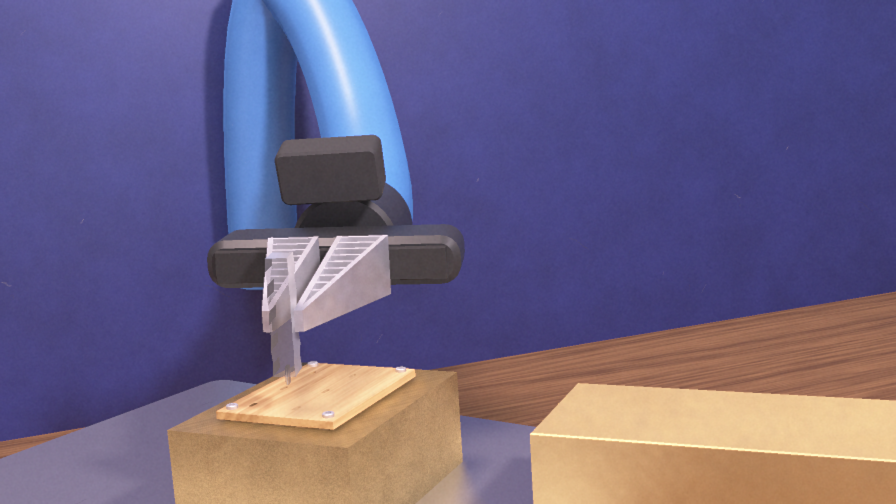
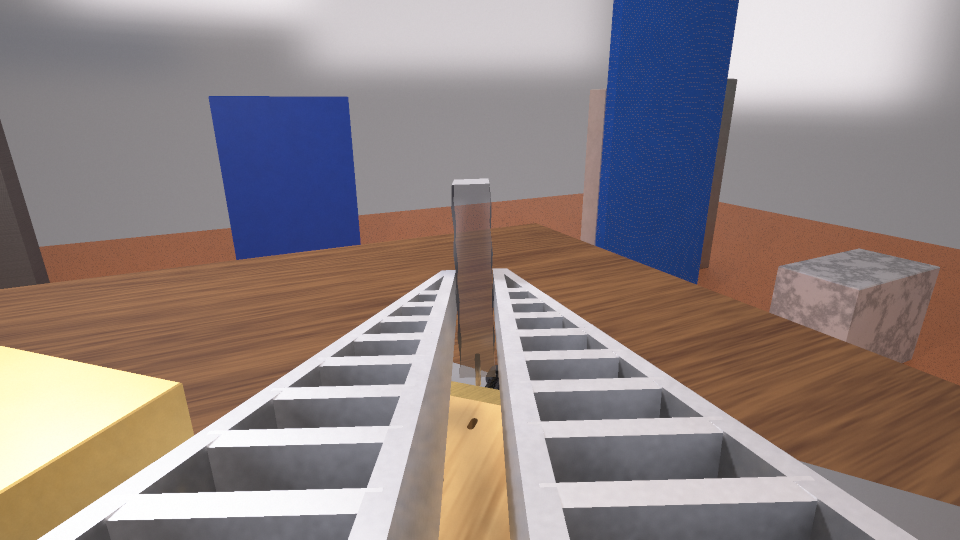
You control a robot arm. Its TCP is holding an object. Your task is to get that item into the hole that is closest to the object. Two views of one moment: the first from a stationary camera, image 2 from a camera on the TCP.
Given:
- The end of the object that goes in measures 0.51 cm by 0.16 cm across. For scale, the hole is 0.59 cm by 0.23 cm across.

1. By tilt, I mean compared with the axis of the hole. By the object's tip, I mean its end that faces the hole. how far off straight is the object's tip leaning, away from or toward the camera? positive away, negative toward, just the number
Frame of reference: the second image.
-2.2°

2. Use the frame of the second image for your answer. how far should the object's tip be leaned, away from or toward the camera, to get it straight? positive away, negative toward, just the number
+2.2°

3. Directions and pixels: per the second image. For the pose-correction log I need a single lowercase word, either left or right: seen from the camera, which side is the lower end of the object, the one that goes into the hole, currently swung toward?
right

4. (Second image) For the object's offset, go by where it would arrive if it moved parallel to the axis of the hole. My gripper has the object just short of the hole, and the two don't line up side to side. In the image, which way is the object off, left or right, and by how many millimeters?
Right, 1.9 mm

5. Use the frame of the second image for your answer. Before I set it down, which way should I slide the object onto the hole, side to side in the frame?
Left

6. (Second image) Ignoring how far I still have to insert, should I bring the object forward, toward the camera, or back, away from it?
I should bring it forward.

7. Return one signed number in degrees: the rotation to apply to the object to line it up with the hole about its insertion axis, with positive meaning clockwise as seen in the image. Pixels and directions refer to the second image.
19.4

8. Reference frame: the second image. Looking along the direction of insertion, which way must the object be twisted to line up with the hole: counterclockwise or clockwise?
clockwise

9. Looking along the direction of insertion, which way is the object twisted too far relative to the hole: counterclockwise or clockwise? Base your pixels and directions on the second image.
counterclockwise
